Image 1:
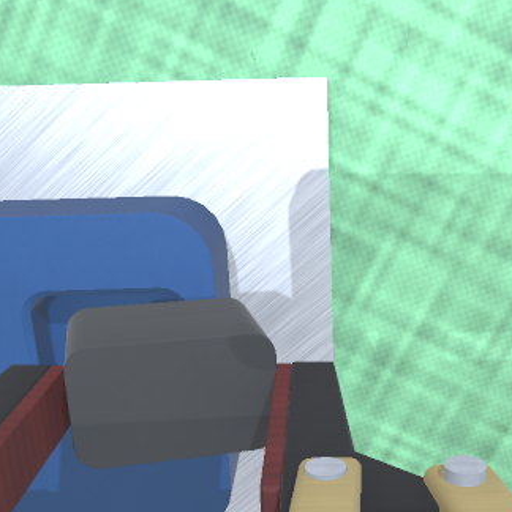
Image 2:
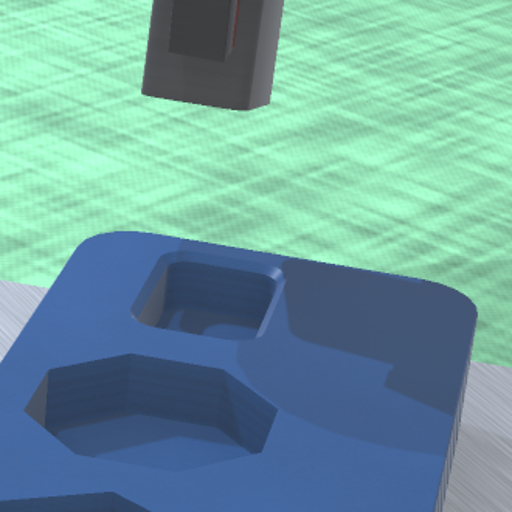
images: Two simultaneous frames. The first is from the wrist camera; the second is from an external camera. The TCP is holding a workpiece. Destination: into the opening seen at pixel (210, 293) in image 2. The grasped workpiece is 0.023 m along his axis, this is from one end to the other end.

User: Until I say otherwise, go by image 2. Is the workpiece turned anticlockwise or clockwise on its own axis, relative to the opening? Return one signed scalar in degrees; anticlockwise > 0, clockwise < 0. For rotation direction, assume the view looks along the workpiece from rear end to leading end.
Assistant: -1
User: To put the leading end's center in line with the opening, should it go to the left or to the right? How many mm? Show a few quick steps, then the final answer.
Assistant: Leading end at [207, 99], opening at [210, 293]
Gap along the axis ≈ 29.7 mm
Pushed straight in, it lands at [191, 251]
Its miss has a component of 22.8 px to the left
Scale that way ≈ 5.53 px/mm
Offset = 22.8 / 5.53 = 4.1 mm
Final answer: right, 4.1 mm
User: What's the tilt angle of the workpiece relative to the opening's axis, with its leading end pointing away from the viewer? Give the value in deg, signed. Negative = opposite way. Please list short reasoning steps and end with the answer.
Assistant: Leading end at [207, 99]
10 mm back along its center line: [214, 43]
If it were straight, that would be at [212, 45]
The difference has a component of 4.5 px away from the viewer
At about 1.74 px/mm, that's 4.5 / 1.74 = 2.6 mm
Its rear end leans asin(2.6 / 10) = 15° that way, so its leading end points toward the viewer
Final answer: -15
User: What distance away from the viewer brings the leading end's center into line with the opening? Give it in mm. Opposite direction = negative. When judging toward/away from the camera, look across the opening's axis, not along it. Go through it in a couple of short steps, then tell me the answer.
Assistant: Image 2: leading end at [207, 99], opening at [210, 293]
Image 1: leading end at [163, 355], opening at [109, 343]
Let g be the gap along the axis, d the offset away from image 2's camera, and s the offset to the right in image 2
s ≈ -4.1 mm
In image 2 it looks 34.5 mm out along the axis: 0.91 g + 0.4 d = 34.5
In image 1 it looks -3.9 mm out along the axis: 0.39 g - 0.71 d + 0.59 s = -3.9
Solving: g = 29.8 mm, d = 18.5 mm
Final answer: -18.5
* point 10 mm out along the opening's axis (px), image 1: [97, 359]
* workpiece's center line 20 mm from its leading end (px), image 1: [174, 394]
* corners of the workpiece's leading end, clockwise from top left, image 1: [64, 309], [248, 295], [252, 397], [78, 416]
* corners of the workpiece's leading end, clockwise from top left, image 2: [136, 94], [171, 87], [272, 103], [245, 112]
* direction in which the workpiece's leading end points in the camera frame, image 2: [-0.15, 0.97, 0.21]
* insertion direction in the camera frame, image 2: [-0.13, 0.88, 0.45]
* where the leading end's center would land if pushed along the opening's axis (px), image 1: [188, 310]
